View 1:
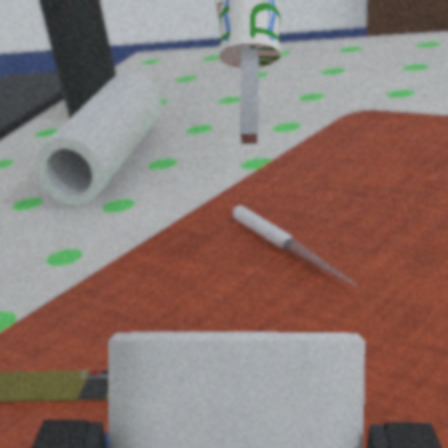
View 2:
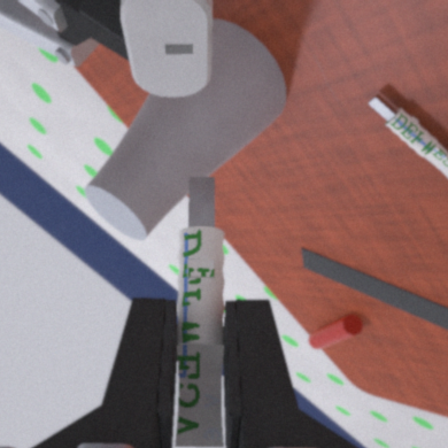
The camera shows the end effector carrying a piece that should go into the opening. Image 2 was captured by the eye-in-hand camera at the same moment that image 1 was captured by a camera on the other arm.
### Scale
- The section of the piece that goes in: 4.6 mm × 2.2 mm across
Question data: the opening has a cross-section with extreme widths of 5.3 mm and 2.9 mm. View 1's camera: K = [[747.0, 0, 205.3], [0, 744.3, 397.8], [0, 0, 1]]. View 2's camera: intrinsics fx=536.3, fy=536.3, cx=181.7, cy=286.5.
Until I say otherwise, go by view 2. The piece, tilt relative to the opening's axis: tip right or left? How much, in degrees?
0.0°
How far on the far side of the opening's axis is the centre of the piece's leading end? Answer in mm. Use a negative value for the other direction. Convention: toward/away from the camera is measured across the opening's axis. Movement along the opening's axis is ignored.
2.3
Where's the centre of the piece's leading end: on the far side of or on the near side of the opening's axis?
far side
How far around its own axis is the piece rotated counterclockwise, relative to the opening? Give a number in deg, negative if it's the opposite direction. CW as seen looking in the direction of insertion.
-1.2
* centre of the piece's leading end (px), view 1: x=249, y=139
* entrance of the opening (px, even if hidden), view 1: x=228, y=335
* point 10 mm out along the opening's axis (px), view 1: x=228, y=254
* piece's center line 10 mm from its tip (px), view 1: x=249, y=59
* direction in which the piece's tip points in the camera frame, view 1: [0.00, 1.00, 0.06]
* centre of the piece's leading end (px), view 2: x=201, y=179
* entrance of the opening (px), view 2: x=179, y=49
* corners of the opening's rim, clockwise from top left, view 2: x=164, y=44, x=192, y=43, x=193, y=54, x=165, y=54
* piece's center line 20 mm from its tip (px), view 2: x=200, y=286
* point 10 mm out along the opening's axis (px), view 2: x=178, y=96
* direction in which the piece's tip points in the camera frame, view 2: [0.02, -0.97, 0.23]
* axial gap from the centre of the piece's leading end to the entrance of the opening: 25.3 mm
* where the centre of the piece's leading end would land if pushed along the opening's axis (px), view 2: x=202, y=57
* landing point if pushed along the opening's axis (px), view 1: x=247, y=336
